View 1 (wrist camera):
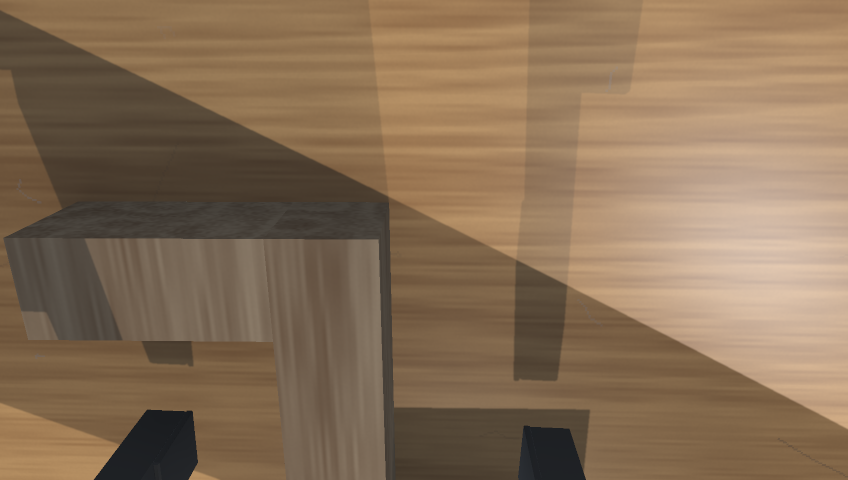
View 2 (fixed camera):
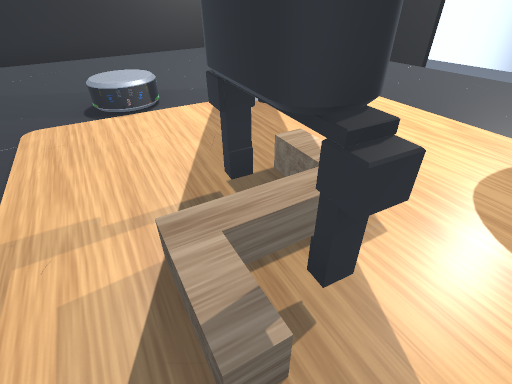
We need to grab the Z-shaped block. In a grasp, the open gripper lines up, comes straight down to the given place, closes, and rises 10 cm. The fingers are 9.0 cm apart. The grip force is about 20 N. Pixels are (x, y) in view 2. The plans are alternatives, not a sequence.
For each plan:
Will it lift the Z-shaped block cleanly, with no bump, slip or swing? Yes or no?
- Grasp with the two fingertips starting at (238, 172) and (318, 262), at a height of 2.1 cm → Yes
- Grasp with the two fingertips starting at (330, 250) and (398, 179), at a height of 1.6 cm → No
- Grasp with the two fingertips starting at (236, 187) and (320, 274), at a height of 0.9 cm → Yes
